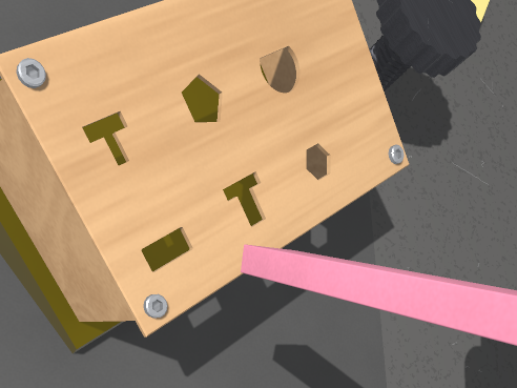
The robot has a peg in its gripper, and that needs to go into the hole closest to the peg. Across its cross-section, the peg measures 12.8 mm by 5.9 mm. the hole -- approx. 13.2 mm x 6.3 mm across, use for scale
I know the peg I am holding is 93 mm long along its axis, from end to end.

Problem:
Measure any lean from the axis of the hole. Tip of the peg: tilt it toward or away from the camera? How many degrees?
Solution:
Toward, 8°
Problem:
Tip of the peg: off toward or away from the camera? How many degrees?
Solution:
Away, 8°
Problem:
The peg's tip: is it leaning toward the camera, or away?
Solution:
away
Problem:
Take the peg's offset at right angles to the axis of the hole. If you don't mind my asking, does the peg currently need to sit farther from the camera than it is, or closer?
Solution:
closer
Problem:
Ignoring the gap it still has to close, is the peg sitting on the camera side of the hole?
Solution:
No
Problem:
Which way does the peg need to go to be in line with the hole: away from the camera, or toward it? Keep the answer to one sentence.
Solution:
It needs to go toward the camera.
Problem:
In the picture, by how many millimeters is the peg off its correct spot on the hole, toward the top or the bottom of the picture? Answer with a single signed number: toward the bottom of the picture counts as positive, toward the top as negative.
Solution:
+6.3 mm
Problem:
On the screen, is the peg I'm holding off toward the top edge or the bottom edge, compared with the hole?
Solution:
bottom
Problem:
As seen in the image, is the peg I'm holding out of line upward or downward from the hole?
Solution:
downward
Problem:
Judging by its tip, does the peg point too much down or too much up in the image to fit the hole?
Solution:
up
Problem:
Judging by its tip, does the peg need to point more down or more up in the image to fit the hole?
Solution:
down
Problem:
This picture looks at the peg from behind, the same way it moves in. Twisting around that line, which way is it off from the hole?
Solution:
Clockwise.
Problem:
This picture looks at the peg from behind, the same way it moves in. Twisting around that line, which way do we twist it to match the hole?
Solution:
Counterclockwise.
